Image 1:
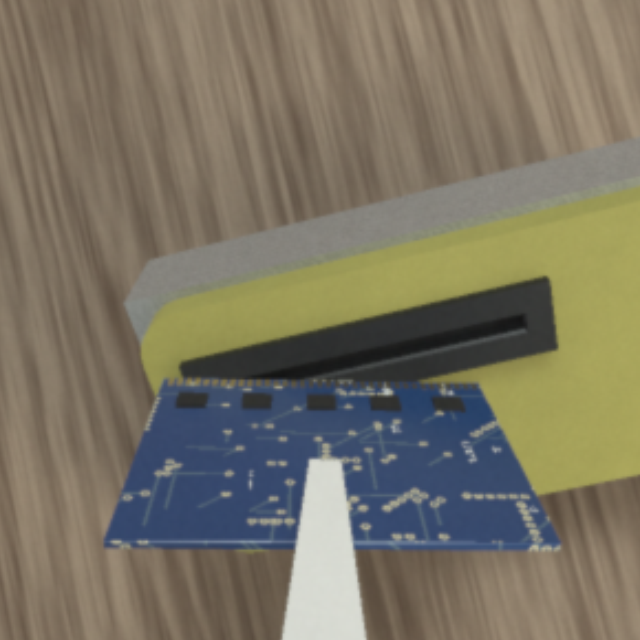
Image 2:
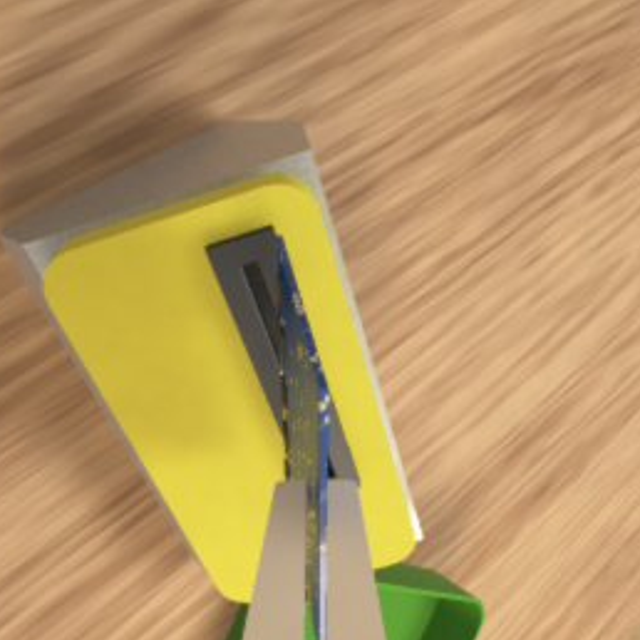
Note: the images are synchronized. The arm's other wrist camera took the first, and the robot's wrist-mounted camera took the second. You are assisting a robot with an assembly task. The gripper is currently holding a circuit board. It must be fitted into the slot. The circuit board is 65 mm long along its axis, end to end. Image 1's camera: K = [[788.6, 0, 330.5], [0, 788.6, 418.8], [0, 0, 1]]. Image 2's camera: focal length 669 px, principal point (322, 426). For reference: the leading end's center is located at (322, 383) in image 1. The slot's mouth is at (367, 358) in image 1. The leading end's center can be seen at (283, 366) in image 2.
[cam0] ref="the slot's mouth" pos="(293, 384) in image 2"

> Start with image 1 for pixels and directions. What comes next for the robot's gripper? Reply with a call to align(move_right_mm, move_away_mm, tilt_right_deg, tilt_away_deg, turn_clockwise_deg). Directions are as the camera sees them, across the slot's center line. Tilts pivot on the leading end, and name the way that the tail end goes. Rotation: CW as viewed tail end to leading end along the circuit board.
align(11.1, -1.9, -2, 3, -16)
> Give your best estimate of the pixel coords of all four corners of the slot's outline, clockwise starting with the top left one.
(216, 386), (523, 315), (525, 329), (220, 399)
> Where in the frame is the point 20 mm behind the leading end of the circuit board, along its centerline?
(325, 421)
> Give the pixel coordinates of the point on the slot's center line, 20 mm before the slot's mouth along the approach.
(372, 398)
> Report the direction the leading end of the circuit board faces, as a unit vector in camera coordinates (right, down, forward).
[-0.04, -0.44, 0.90]
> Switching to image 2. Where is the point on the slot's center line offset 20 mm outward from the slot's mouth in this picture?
(298, 425)
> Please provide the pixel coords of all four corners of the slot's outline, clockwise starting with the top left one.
(241, 267), (255, 263), (334, 477), (323, 480)
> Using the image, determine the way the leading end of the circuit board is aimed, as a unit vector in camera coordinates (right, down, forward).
[-0.16, -0.60, 0.78]
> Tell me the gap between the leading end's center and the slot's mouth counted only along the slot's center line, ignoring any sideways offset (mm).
7.9 mm
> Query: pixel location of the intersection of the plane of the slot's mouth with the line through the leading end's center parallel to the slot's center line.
(281, 351)
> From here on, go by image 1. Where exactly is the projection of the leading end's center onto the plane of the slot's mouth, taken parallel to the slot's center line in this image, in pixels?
(322, 368)
